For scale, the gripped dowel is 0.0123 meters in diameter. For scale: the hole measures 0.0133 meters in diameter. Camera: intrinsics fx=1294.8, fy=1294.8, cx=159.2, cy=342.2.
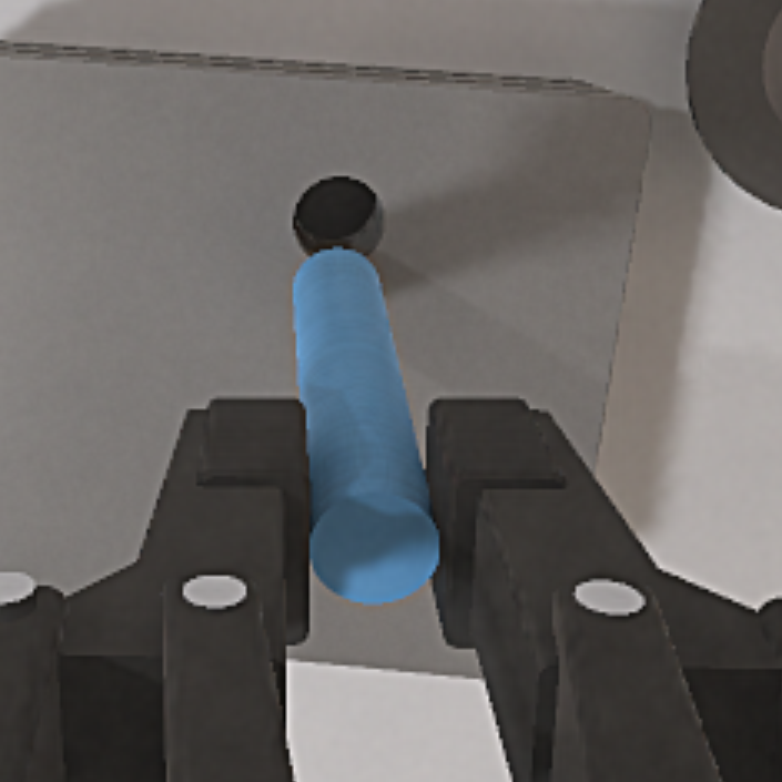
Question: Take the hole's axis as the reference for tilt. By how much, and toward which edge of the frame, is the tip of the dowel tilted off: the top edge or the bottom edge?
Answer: 8° toward the top edge
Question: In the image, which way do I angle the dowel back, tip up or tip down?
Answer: Tip down
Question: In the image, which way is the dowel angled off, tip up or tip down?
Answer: Tip up
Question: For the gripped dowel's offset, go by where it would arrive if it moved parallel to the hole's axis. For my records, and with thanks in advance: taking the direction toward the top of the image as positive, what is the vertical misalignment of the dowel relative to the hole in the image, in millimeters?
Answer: -8 mm
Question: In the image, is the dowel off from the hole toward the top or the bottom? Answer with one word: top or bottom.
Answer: bottom
